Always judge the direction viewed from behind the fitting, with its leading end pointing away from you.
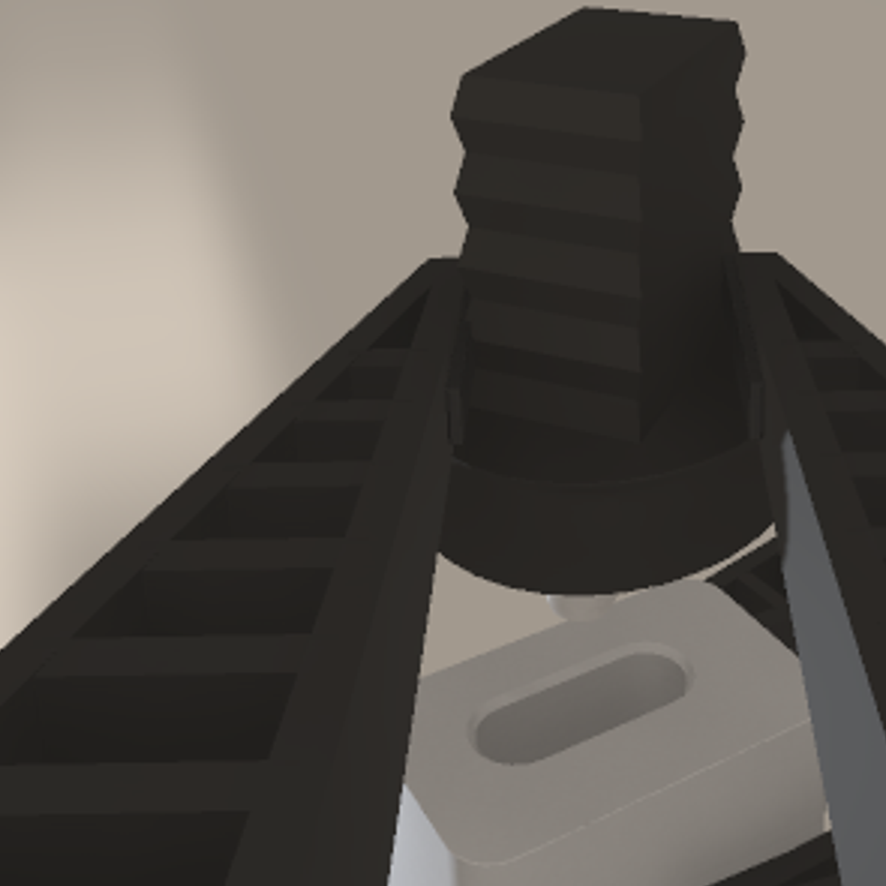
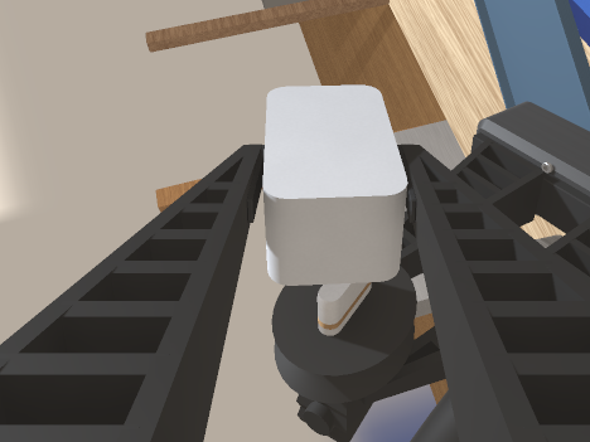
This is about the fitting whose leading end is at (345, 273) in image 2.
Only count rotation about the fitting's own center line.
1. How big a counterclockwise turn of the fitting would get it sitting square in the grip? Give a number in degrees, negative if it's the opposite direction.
23
